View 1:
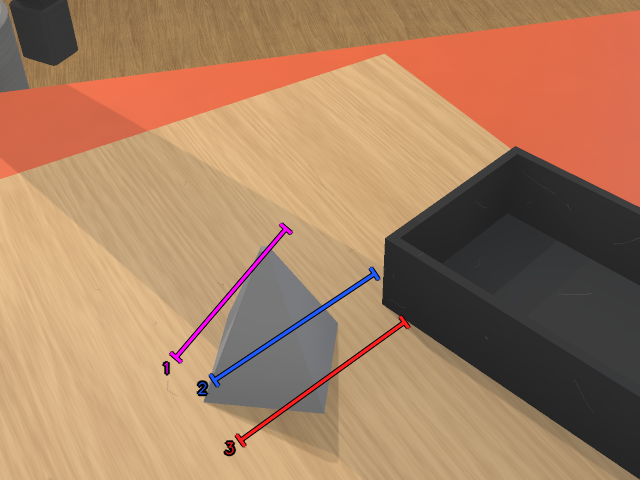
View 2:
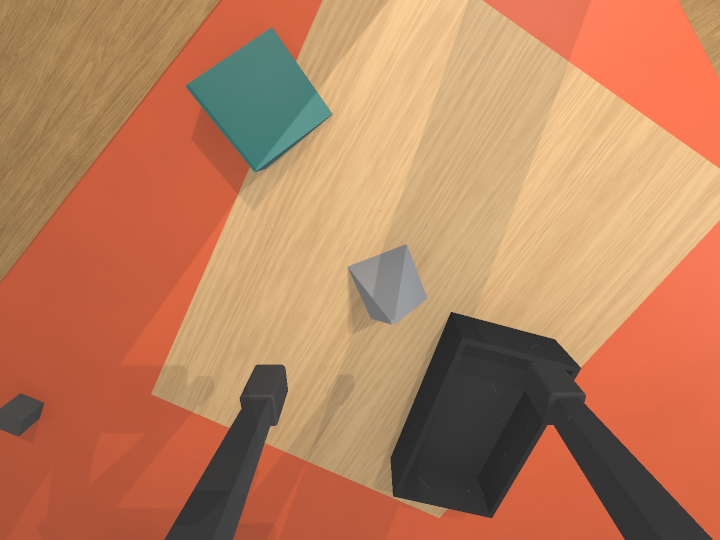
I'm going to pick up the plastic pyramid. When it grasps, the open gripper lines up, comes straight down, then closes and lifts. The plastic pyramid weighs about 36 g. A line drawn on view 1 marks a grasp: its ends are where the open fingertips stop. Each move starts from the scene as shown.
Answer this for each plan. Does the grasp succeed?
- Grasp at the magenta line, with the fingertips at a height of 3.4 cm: No
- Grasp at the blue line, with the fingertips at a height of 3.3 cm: No
